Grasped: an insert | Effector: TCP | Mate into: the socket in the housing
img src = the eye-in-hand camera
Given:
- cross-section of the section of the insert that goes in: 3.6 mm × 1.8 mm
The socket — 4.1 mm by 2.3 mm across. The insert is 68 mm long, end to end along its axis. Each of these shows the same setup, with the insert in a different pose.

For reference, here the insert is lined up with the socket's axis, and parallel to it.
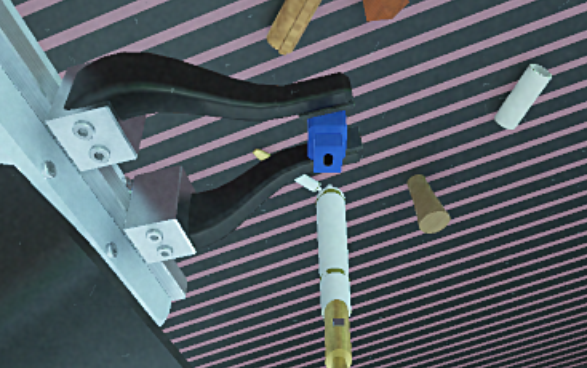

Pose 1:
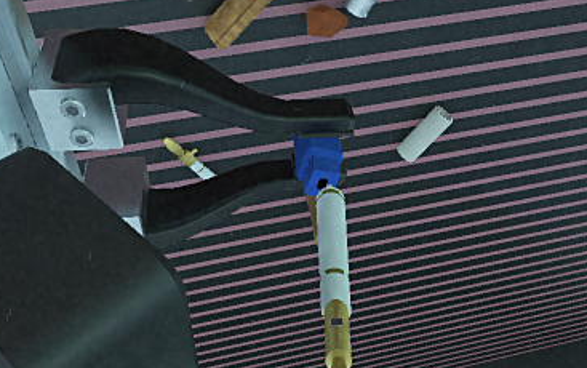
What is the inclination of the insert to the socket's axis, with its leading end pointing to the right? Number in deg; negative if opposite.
4.0
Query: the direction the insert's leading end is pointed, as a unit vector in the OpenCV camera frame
[0.00, -0.75, 0.67]

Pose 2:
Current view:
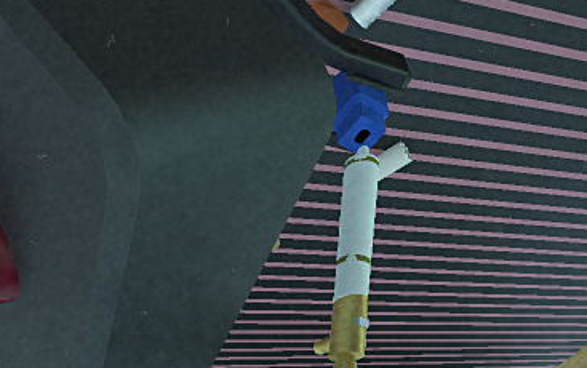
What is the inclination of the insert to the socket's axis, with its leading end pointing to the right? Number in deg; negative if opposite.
11.0
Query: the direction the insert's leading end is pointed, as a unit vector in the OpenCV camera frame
[0.12, -0.89, 0.45]

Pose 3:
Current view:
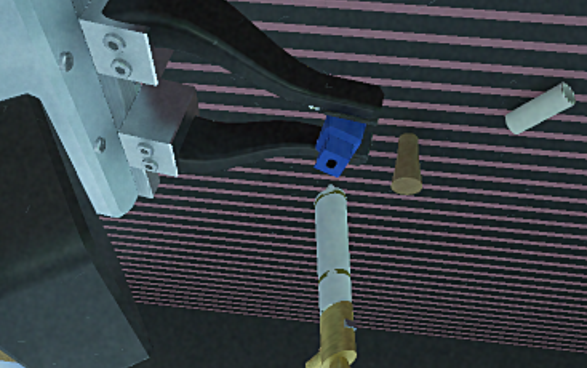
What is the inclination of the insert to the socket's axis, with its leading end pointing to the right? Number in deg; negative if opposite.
-14.1
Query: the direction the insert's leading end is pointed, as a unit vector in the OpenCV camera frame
[0.00, -0.75, 0.67]

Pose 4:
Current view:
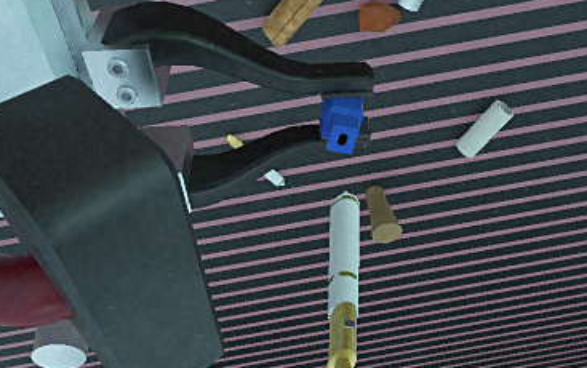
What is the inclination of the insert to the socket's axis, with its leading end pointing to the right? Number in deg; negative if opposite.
2.2
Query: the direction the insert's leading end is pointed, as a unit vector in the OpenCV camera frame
[0.07, -0.72, 0.69]
